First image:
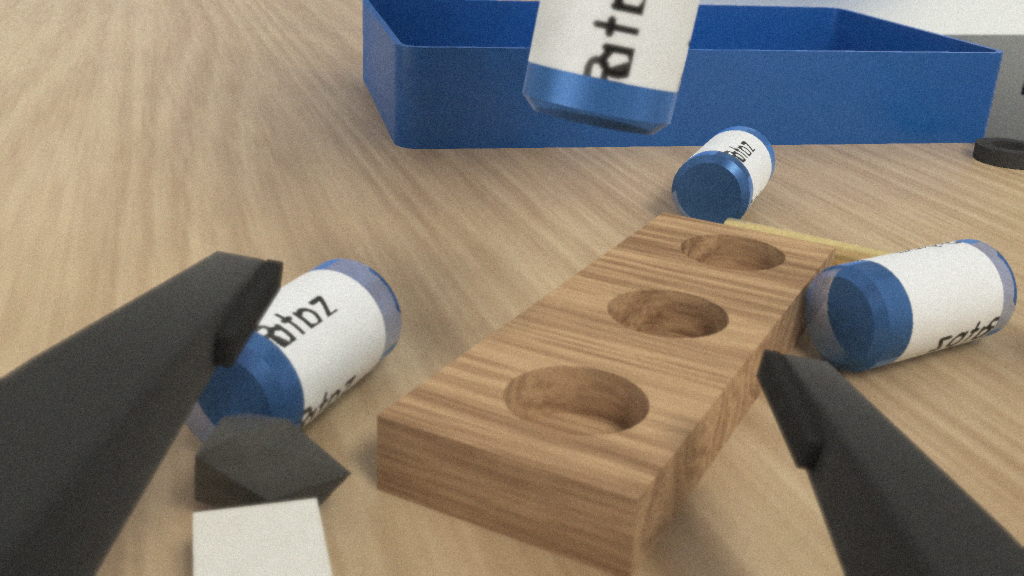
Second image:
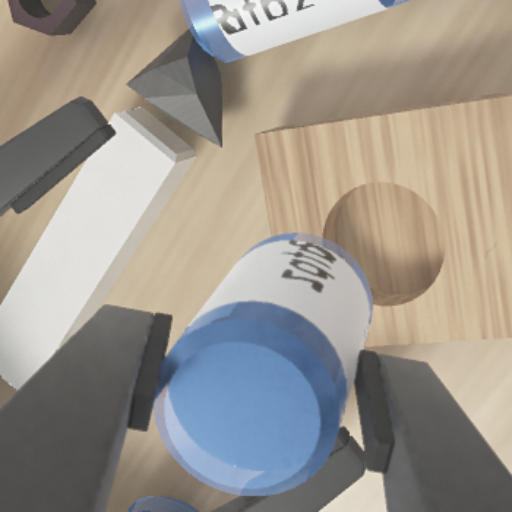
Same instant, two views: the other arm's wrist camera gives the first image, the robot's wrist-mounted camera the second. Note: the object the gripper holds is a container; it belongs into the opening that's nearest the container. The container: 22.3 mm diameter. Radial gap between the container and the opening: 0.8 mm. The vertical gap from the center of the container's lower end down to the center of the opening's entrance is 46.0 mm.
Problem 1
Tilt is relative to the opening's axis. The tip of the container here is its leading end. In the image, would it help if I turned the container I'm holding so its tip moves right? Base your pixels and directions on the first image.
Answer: Yes

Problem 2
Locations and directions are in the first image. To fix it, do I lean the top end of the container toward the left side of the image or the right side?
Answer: Left side

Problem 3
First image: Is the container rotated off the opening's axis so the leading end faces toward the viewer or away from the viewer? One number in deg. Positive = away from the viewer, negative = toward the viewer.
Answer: -8

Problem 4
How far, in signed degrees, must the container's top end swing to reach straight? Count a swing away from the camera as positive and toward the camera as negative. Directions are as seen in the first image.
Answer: -8°

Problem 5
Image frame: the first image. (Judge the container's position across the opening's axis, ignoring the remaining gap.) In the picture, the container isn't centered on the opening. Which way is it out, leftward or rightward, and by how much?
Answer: Leftward, 0.7 mm

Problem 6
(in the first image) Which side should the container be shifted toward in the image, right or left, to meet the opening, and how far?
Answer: Right, 0.7 mm

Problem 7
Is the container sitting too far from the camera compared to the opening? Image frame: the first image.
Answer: Yes

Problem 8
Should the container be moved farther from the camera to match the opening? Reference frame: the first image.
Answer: No
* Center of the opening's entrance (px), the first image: [576, 398]
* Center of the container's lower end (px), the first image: [593, 120]
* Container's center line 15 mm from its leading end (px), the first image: [615, 18]
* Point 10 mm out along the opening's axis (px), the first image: [580, 343]
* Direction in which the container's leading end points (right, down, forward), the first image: [-0.20, 0.95, 0.25]
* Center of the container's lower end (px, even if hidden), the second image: [300, 300]
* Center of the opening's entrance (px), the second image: [382, 245]
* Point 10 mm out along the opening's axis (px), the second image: [367, 256]
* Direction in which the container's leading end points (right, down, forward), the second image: [0.20, -0.31, 0.93]
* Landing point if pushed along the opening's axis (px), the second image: [383, 239]
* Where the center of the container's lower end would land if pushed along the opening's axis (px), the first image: [572, 396]
